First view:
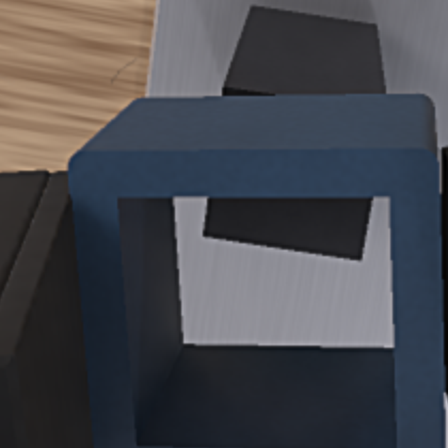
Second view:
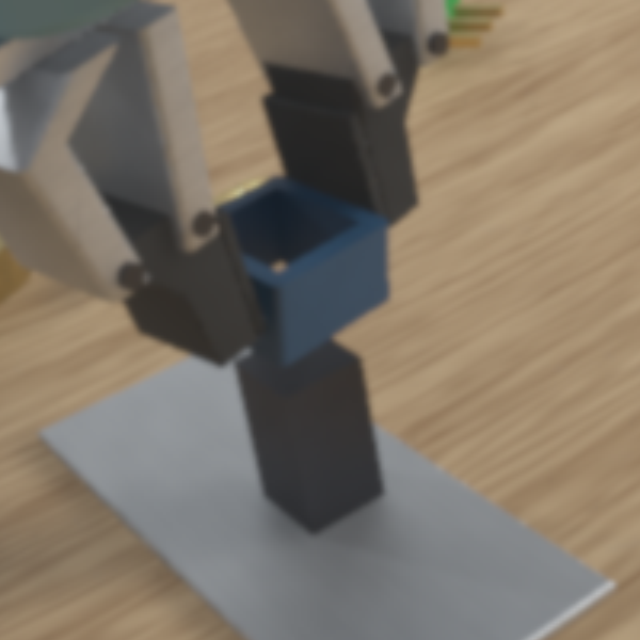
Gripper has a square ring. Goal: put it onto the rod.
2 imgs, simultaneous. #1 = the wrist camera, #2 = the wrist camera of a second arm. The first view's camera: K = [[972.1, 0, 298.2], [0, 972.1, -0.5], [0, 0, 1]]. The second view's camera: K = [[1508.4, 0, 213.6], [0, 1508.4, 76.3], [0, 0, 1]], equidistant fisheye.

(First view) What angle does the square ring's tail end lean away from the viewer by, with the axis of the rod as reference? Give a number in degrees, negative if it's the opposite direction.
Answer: -5

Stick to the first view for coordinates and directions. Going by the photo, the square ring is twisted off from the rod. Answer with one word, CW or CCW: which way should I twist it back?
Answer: CW

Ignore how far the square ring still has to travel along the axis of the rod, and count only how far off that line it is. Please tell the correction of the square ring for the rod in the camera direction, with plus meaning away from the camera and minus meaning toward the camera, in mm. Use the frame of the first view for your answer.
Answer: -1.6 mm

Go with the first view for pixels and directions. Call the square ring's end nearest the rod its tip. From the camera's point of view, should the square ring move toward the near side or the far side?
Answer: Toward the near side.

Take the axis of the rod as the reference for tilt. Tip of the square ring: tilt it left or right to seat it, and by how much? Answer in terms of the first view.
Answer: Left by 5°

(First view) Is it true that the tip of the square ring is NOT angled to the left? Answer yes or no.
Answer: yes
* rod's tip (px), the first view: (293, 175)
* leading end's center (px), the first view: (285, 241)
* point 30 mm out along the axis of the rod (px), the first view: (274, 347)
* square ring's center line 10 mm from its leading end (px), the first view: (269, 289)
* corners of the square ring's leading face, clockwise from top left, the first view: (127, 96), (434, 92), (441, 385), (148, 379)
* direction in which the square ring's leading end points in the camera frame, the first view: [0.12, -0.16, 0.98]
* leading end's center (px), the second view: (281, 305)
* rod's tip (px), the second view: (296, 359)
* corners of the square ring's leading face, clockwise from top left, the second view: (170, 310), (280, 248), (393, 299), (283, 369)
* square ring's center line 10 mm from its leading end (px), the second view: (279, 258)
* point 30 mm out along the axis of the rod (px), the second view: (268, 217)
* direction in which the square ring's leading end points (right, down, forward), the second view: [0.07, 0.91, 0.41]
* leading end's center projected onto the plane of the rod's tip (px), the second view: (292, 356)
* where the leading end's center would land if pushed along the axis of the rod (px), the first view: (291, 189)
